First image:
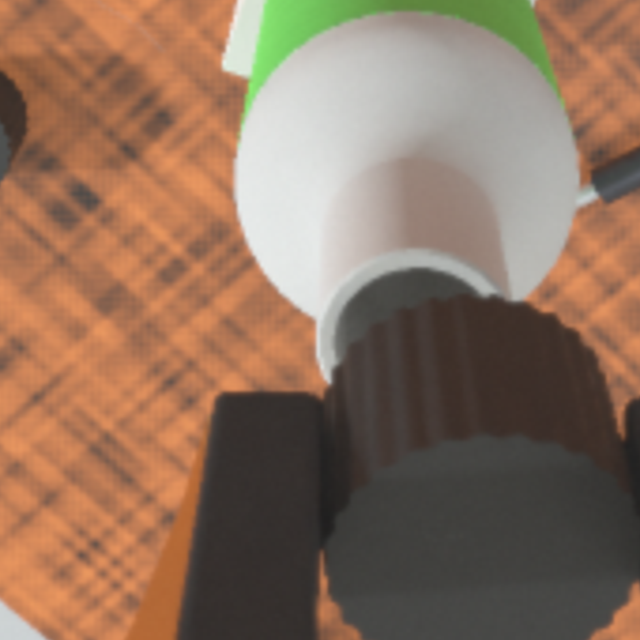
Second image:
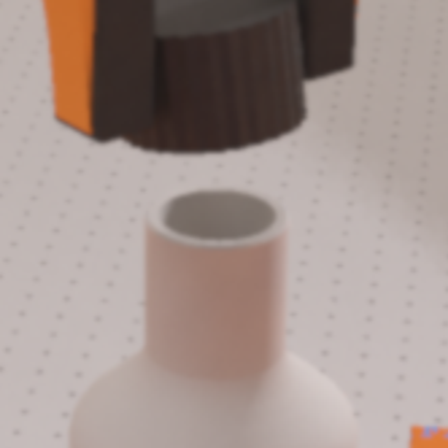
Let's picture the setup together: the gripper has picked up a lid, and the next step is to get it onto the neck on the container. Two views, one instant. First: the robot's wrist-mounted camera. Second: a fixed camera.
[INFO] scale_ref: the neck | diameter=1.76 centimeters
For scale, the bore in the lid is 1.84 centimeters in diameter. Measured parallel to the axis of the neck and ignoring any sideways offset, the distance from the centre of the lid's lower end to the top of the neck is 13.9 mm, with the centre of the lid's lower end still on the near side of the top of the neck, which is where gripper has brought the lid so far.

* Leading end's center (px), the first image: (465, 410)
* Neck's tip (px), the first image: (416, 342)
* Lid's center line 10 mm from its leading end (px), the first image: (478, 512)
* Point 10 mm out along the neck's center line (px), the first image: (421, 412)
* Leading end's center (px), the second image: (213, 123)
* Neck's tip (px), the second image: (217, 214)
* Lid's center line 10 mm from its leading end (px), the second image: (204, 42)
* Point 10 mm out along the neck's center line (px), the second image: (218, 139)
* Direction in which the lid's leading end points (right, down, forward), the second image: [0.10, 0.94, 0.34]
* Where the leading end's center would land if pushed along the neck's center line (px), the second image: (212, 229)
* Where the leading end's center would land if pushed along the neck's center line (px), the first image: (454, 313)

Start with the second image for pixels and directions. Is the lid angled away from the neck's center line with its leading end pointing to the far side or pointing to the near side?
Near side

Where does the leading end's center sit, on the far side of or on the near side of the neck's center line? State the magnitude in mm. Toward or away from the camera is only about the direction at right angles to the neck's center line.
Near side, 4 mm

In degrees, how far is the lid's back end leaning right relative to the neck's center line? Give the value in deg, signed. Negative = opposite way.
-7

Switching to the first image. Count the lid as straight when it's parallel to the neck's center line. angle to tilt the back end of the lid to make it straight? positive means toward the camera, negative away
+9°

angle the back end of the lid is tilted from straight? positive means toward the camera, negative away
-9°
